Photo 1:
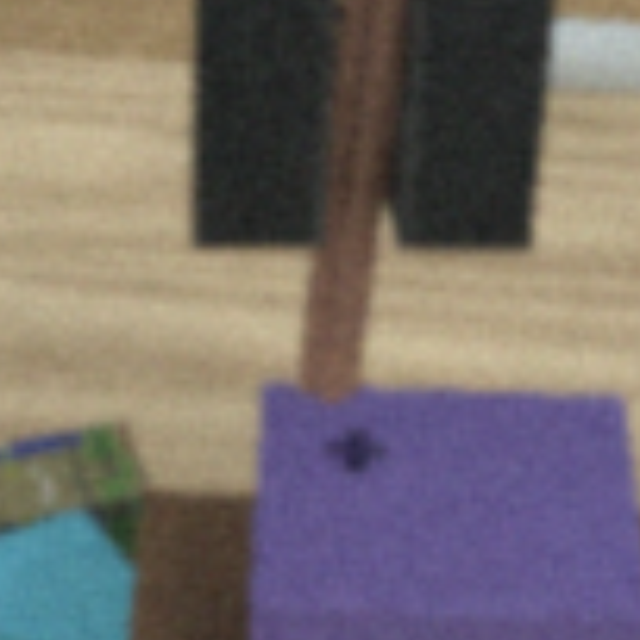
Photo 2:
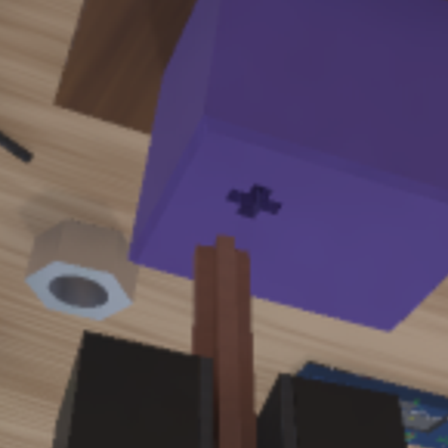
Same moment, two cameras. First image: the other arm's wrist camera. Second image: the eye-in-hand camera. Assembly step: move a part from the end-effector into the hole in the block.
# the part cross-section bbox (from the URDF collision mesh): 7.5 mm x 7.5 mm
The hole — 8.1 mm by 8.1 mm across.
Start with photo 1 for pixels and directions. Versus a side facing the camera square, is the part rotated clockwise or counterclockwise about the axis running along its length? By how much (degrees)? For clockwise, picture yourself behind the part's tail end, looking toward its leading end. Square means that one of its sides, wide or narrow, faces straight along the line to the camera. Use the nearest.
Can't tell exactly from this view: probably between 14.0° clockwise and 22.0° counterclockwise. A closer look or another angle would help.
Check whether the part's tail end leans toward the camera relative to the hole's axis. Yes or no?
no
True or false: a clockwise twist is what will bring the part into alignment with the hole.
True
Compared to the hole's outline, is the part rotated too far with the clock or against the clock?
against
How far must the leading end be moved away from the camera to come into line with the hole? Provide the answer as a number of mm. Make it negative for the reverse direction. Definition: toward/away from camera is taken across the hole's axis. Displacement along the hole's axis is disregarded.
-0.2
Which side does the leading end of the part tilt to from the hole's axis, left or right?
left
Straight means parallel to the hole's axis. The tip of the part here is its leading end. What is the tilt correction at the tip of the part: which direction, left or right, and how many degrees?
Right, 2.9°
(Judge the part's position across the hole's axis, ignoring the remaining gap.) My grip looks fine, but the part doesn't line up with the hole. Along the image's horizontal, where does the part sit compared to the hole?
To the left of it.
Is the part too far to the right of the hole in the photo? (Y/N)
N
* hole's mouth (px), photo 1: (355, 450)
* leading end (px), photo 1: (327, 388)
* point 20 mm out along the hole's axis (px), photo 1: (364, 338)
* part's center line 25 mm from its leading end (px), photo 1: (348, 217)
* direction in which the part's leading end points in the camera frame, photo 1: [-0.07, 0.83, 0.56]
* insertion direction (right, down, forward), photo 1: [-0.01, 0.71, 0.70]
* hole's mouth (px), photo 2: (254, 201)
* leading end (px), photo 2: (221, 252)
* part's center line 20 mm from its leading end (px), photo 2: (222, 369)
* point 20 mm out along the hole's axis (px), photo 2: (241, 319)
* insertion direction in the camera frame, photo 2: [0.11, -0.72, 0.68]
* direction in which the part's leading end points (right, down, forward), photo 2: [0.00, -0.61, 0.79]
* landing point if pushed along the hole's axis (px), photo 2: (228, 192)
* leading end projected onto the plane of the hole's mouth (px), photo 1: (323, 446)
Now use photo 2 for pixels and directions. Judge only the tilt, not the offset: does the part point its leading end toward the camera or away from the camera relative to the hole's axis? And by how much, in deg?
away, 9.2°
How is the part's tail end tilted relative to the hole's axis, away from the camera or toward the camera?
toward
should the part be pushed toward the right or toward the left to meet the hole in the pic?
toward the right
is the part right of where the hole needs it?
no
